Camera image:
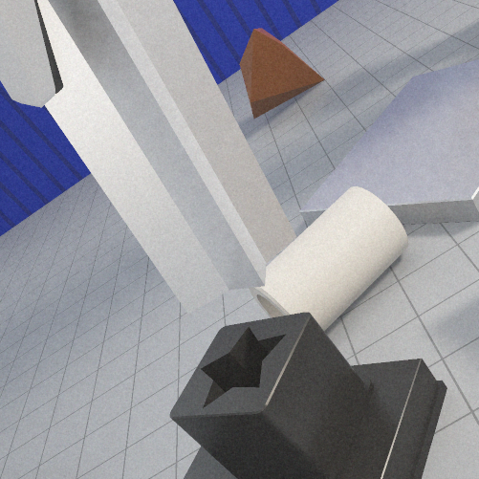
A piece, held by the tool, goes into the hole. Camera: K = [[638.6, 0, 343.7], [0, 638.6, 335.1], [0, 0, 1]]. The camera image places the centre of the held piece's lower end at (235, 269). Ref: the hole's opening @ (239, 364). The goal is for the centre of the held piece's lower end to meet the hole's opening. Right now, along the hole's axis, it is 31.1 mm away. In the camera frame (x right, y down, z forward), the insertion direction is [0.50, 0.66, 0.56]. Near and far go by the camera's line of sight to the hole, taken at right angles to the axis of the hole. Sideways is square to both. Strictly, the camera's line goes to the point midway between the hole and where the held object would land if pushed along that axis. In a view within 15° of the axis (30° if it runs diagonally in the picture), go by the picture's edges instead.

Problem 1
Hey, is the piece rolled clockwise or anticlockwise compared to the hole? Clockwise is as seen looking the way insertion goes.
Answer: Anticlockwise
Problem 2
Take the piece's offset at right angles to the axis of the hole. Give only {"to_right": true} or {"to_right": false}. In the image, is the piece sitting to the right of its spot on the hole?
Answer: {"to_right": true}
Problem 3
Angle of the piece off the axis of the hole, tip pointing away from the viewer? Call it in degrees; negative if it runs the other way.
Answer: 0
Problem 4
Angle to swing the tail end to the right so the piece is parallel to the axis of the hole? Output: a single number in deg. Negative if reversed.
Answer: -8
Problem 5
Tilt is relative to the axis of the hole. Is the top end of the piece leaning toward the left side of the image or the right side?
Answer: Right side
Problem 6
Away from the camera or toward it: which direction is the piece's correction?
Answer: Away from the camera.
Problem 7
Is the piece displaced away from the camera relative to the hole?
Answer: No
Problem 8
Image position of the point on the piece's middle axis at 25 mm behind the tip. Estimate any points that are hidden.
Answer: (174, 168)
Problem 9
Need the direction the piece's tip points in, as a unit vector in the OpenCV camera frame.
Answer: [0.40, 0.75, 0.53]
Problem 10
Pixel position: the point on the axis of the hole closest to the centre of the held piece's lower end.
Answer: (164, 282)
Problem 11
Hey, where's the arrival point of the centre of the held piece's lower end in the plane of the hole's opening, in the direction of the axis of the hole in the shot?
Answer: (310, 360)
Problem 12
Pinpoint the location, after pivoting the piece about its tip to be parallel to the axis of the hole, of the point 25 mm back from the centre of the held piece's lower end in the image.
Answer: (160, 178)
